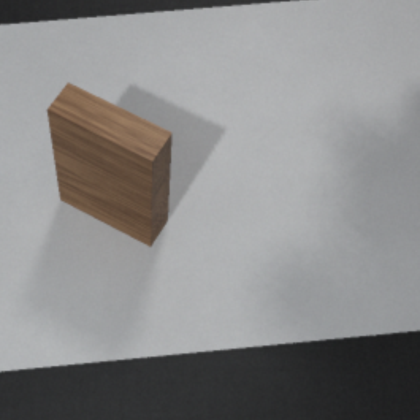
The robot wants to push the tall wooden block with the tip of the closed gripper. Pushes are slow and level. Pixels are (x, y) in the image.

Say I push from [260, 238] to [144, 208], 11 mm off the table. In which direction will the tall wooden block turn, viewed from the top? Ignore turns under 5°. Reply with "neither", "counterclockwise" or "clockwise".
neither
